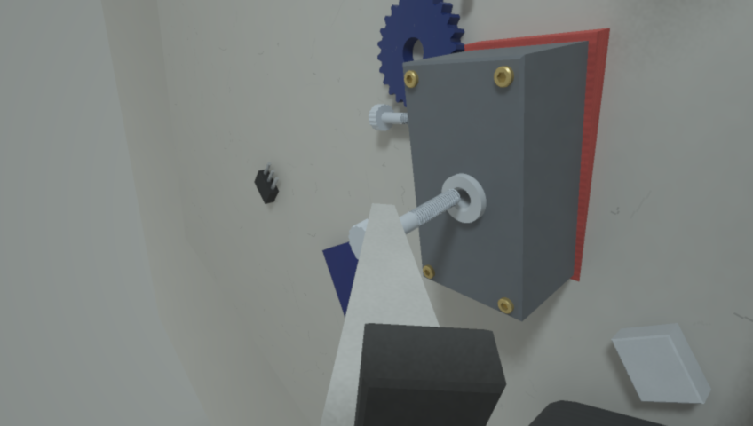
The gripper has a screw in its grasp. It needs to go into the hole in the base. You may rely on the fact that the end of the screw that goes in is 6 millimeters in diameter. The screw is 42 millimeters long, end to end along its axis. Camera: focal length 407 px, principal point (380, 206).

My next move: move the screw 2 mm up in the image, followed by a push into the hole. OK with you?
Not yet. That move goes the wrong way. Tilt the screw's tail end 3 deg up in the image, pivoting on its tip. Shift the screw 2 mm down in the image. Then guide it straight in.
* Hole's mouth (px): (460, 199)
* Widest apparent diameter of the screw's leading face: 17 px
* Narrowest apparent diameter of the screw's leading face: 12 px
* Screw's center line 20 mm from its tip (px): (414, 219)
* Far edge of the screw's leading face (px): (448, 199)
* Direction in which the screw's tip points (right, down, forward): [0.73, -0.38, 0.57]
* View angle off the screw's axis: 46 deg
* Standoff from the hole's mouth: 2 mm
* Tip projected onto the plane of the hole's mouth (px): (457, 194)
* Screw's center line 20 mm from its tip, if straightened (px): (413, 216)
